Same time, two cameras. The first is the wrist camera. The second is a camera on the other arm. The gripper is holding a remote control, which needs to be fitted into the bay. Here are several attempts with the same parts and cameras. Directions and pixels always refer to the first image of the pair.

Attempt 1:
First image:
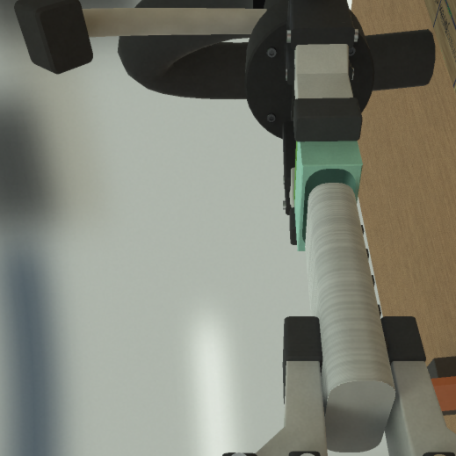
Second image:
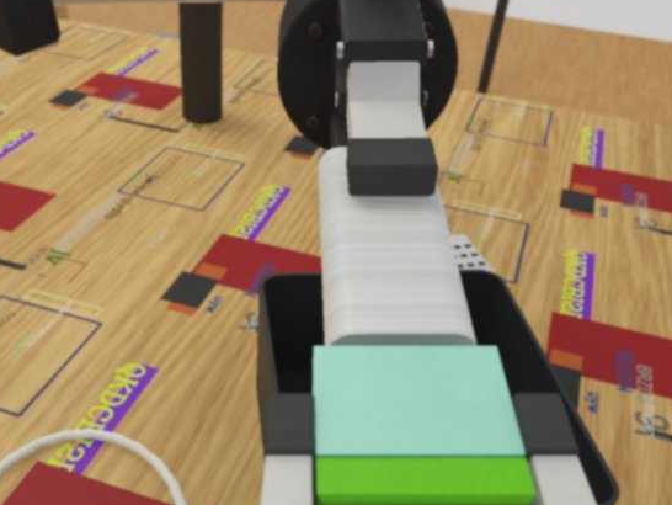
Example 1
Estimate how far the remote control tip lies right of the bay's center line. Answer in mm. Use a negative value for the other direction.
-0.2
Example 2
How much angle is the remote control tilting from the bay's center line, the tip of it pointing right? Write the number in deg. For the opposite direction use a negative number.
0
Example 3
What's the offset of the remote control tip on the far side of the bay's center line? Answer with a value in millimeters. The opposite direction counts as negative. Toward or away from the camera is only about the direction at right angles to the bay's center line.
0.8
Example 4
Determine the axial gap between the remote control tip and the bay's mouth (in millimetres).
6.1 mm

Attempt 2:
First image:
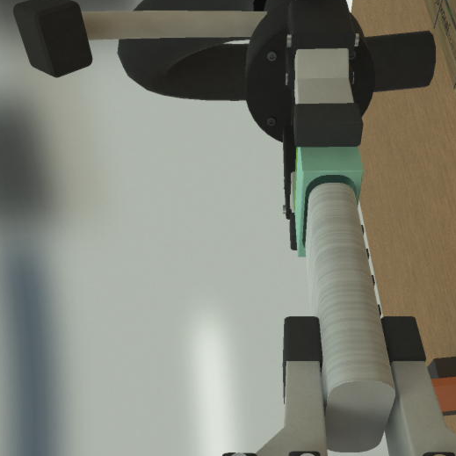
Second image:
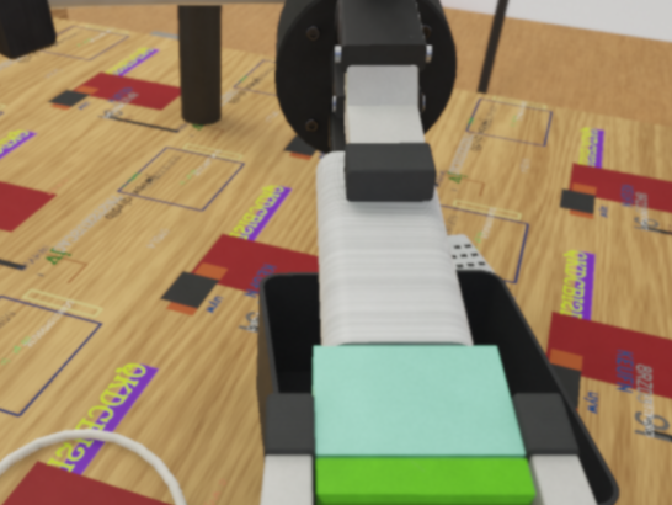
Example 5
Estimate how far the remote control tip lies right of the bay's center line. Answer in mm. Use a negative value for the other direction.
0.0
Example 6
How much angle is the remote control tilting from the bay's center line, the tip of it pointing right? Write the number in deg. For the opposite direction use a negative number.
0
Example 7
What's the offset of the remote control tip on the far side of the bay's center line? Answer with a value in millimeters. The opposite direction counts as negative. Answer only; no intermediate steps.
0.0
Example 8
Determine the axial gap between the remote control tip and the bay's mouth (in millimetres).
3.5 mm

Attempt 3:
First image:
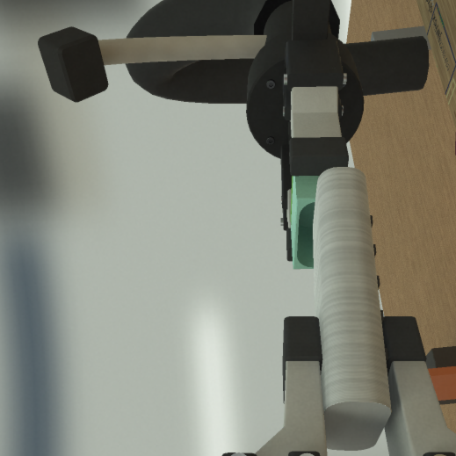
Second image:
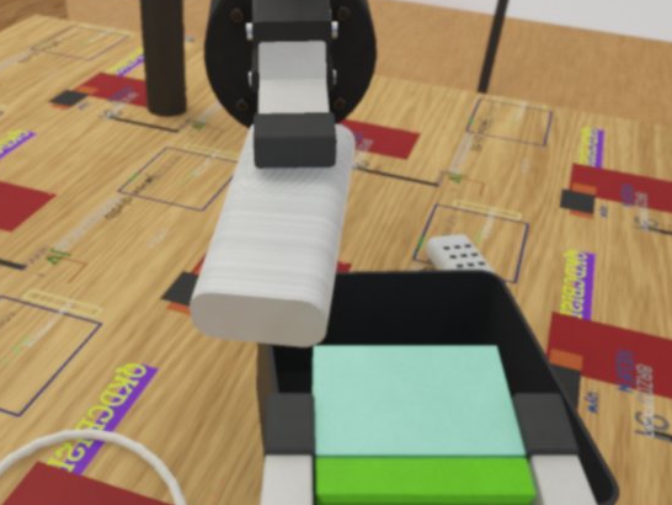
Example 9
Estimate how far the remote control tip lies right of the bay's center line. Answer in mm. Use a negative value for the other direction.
8.6
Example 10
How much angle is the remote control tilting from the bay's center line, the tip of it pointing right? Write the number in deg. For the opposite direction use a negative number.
3
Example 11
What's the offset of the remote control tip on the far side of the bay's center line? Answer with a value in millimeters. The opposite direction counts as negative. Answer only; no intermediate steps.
-32.1
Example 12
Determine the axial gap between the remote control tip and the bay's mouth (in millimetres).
22.5 mm
